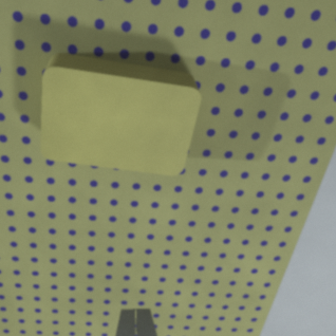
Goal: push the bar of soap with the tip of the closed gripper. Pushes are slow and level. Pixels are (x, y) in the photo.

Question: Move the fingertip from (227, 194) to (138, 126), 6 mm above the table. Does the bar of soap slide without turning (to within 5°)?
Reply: Yes
